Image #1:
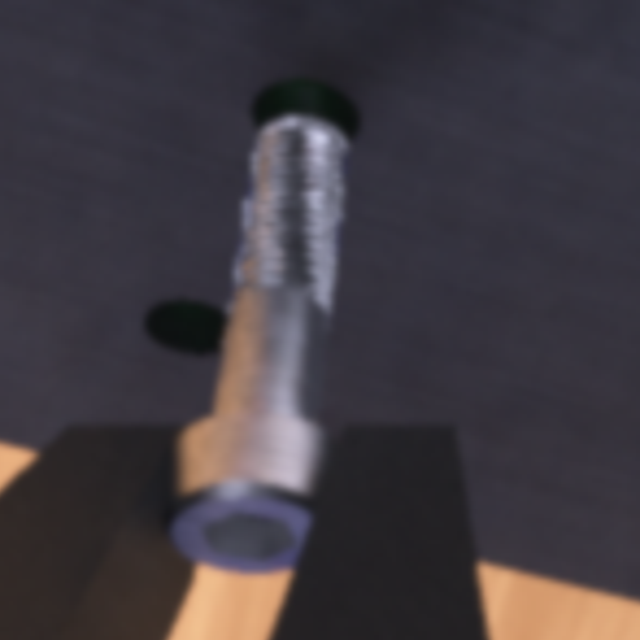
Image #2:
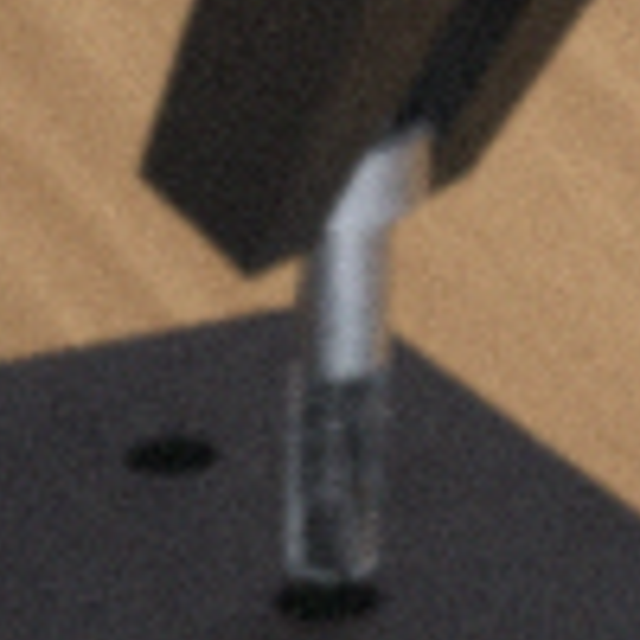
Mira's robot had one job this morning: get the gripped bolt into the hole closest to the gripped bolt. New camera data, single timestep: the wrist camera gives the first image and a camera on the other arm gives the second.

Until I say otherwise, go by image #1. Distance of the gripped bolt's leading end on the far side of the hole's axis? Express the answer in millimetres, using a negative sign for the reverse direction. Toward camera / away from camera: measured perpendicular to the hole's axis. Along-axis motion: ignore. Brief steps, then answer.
Image #1: tip at (302, 146), hole at (306, 117)
Image #2: tip at (331, 561), hole at (327, 599)
Let g be the gap along the axis, d the offset away from image #1's camera, and s the offset to the right in image #1
s ≈ 0.1 mm
In image #1 it looks 1.6 mm out along the axis: 0.74 g + 0.67 d = 1.6
In image #2 it looks 0.0 mm across the axis (right is positive): -0.62 d - 0.79 s = 0.0
Solving: g = 2.3 mm, d = -0.1 mm
Answer: -0.1

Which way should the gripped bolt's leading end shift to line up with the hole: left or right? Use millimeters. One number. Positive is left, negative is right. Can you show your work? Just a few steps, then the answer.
Tip at (302, 146), hole at (306, 117)
Gap along the axis ≈ 2.3 mm
Pushed straight in, it lands at (308, 115)
Its miss has a component of 2.3 px right
Scale that way ≈ 18.18 px/mm
Offset = 2.3 / 18.18 = 0.1 mm
Answer: 0.1

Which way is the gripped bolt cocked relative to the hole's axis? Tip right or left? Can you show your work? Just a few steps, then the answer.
Tip at (302, 146)
20 mm back along its center line: (259, 464)
If it were straight, that would be at (239, 465)
The difference has a component of 19.9 px right
At about 22.03 px/mm, that's 19.9 / 22.03 = 0.9 mm
Its back end leans asin(0.9 / 20) = 3° that way, so its tip points left
Answer: Left
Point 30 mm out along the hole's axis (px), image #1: (204, 623)
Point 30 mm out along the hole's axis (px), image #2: (369, 27)
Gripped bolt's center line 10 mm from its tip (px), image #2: (339, 385)
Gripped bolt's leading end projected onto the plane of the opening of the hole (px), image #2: (328, 601)
